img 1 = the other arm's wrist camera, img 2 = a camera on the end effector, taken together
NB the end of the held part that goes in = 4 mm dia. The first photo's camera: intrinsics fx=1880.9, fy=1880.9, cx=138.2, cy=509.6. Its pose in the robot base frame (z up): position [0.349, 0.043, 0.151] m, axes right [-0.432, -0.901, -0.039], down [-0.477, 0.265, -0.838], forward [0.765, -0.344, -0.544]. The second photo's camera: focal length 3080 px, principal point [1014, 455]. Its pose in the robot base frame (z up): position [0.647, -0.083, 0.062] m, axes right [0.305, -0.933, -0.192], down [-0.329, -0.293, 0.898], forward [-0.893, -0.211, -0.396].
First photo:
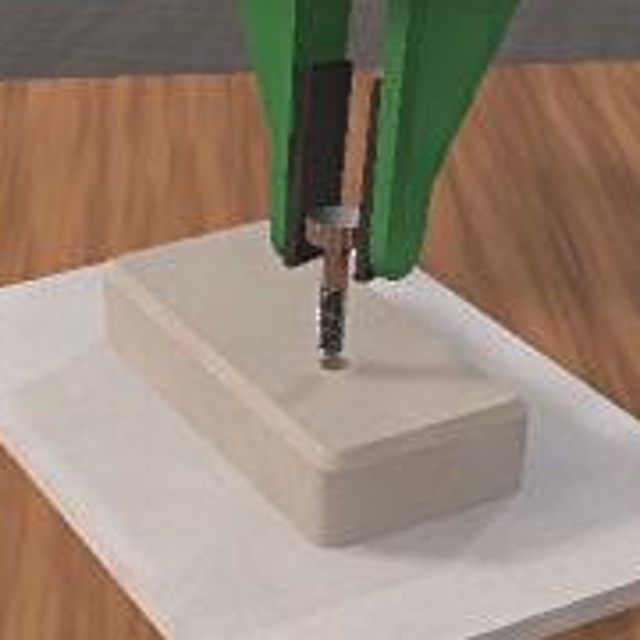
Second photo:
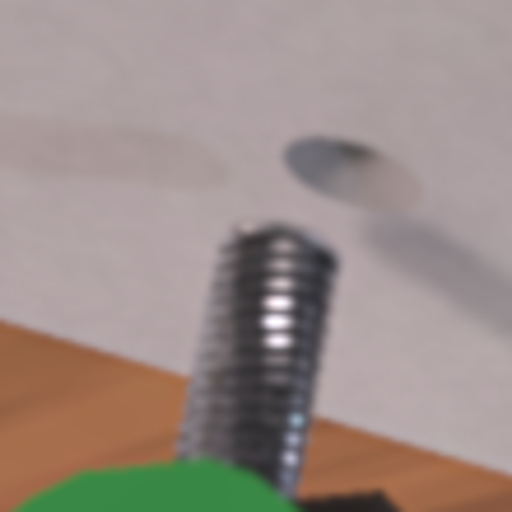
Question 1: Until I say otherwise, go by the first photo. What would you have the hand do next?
Swing the held part's tail end 3° left and 7° closer to the camera, pivoting on its tip. Shift the held part 0.8 mm right and 1.5 mm farther from the camera. Then guide it straight in.
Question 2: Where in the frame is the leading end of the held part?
[329, 351]
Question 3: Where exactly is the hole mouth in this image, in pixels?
[334, 363]
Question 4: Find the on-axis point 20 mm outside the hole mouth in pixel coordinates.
[337, 236]
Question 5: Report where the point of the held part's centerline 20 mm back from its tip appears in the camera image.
[340, 216]
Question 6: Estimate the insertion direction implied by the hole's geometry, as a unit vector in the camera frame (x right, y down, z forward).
[0.04, 0.84, 0.54]
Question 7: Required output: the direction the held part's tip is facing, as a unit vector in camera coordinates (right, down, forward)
[-0.03, 0.89, 0.45]
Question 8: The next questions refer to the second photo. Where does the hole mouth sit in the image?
[353, 175]
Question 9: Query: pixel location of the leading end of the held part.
[281, 248]
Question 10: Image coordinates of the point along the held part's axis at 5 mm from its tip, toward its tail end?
[253, 389]
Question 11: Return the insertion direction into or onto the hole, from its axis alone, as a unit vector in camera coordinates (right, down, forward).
[0.19, -0.90, 0.40]
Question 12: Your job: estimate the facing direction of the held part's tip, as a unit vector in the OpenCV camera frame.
[0.07, -0.90, 0.43]
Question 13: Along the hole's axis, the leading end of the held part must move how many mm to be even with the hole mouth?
2.8 mm
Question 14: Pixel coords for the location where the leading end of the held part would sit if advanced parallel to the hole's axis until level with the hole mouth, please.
[306, 172]
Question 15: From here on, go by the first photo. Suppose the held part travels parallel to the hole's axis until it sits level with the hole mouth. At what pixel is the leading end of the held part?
[329, 368]
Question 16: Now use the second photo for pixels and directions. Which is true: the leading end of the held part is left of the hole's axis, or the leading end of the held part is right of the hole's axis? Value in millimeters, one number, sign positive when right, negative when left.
-1.4
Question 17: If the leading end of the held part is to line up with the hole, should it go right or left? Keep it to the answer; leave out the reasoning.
Right
